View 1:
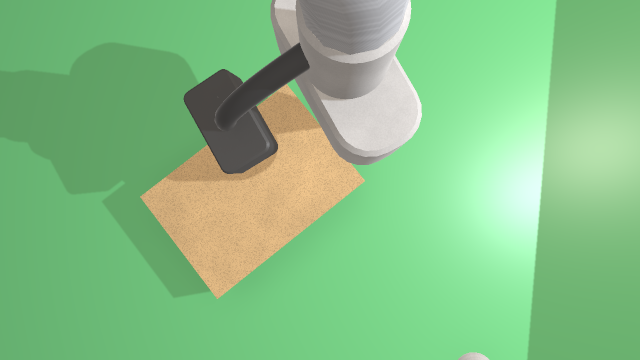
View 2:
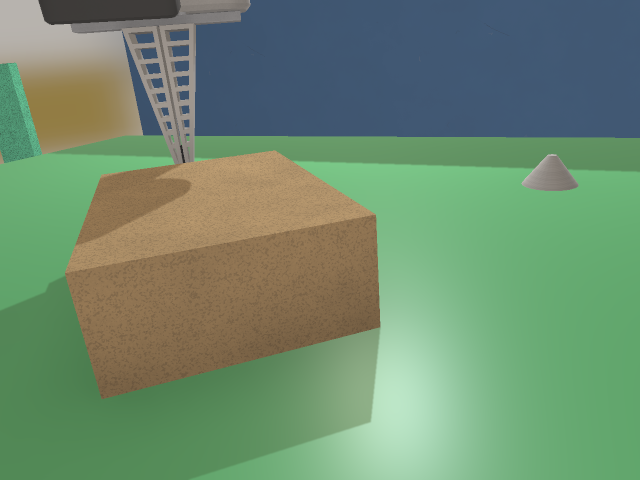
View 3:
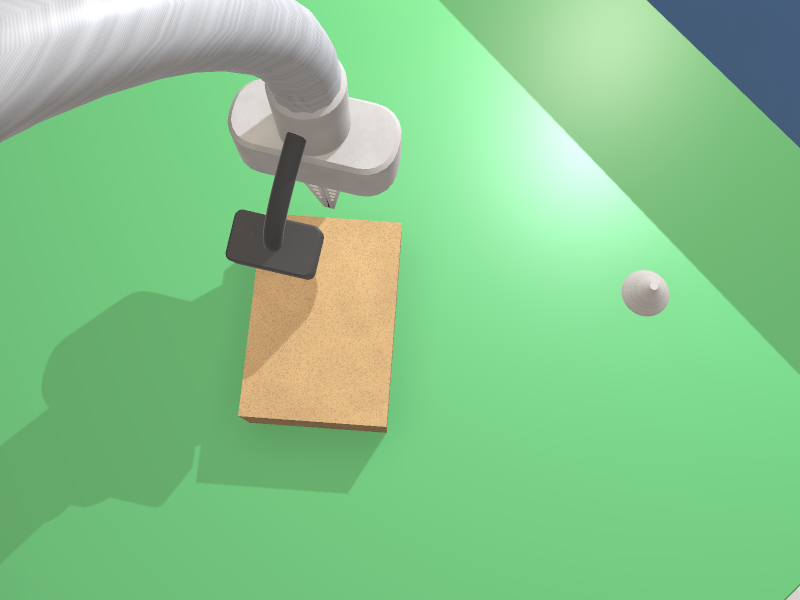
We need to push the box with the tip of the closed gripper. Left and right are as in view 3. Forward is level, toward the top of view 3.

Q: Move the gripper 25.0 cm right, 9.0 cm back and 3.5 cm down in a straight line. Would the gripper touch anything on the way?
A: Yes
